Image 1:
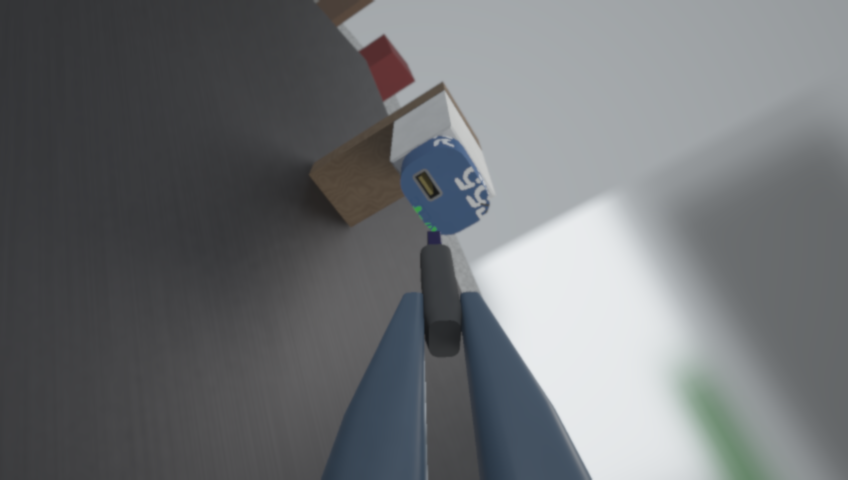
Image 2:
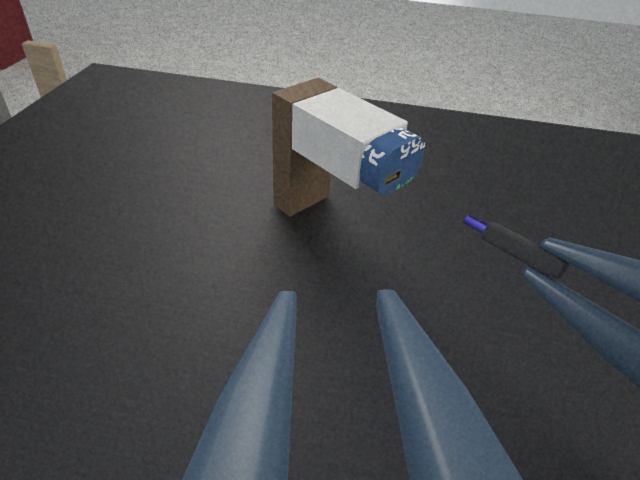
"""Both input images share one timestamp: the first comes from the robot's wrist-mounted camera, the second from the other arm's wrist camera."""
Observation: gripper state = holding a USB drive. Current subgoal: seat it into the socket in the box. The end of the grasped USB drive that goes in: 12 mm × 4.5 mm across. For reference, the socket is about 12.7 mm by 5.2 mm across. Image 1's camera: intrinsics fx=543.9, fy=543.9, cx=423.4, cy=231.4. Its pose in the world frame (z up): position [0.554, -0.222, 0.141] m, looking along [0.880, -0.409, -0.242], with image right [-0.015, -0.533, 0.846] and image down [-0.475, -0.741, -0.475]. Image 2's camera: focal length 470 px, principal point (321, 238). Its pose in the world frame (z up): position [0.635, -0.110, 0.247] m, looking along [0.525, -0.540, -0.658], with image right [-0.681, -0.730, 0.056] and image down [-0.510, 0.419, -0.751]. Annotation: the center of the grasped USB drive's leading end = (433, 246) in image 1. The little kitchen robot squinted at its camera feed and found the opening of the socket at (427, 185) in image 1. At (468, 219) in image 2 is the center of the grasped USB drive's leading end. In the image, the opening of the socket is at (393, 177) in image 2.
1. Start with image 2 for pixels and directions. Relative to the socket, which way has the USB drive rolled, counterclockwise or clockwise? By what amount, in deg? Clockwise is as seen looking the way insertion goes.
clockwise, 32 degrees
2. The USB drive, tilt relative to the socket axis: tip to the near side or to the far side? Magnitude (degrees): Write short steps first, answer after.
If it were straight, the USB drive would be seen about 72° from end-on
It's seen about 70° from end-on
Its back end leans 72 - 70 = 2° to the near side, so its tip points to the far side
So: far side, 2 degrees
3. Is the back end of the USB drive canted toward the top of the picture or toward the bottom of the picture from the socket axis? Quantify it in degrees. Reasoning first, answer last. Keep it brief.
Tip at (468, 219)
50 mm back along its center line: (559, 269)
If it were straight, that would be at (558, 271)
The difference has a component of 2.4 px toward the top of the picture
At about 2.18 px/mm, that's 2.4 / 2.18 = 1.1 mm
Its back end leans asin(1.1 / 50) = 1° that way, so its tip points toward the bottom of the picture
So: up, 1 degree
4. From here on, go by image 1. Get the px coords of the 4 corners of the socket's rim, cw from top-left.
(414, 176), (424, 170), (440, 193), (430, 199)
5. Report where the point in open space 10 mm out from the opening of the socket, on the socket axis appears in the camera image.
(428, 195)
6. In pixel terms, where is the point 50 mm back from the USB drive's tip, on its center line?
(444, 335)
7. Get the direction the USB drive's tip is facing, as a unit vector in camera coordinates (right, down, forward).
[-0.04, -0.45, 0.89]
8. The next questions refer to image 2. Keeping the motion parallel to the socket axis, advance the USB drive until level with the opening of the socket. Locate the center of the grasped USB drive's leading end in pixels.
(394, 176)
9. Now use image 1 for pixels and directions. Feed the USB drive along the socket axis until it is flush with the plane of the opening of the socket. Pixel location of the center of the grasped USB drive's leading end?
(429, 185)
